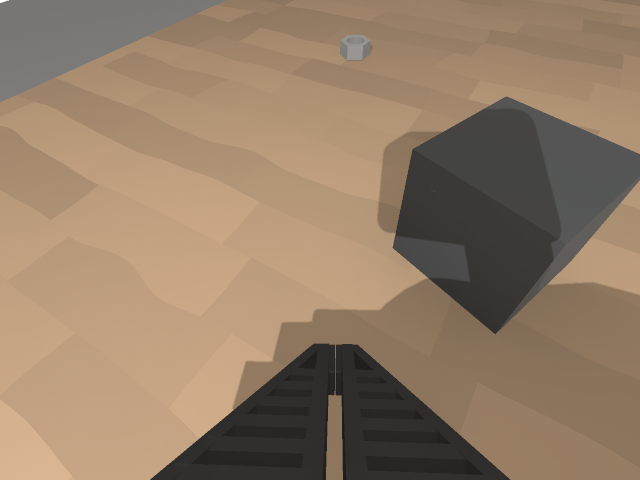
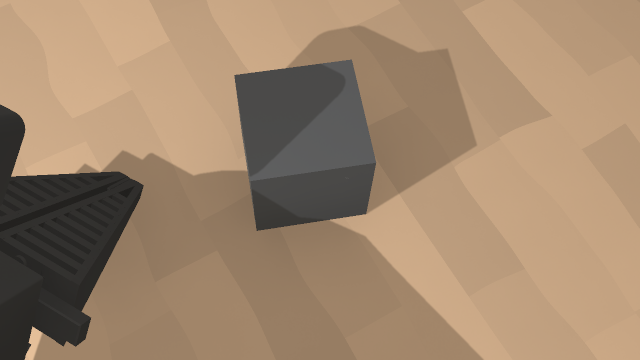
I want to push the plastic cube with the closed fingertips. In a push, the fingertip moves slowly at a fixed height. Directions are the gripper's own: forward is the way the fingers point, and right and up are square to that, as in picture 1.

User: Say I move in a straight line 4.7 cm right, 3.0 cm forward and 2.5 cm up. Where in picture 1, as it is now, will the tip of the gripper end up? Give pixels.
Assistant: [464, 253]

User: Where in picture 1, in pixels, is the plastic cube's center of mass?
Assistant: [501, 212]

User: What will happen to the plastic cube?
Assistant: It slides along with almost no turn.
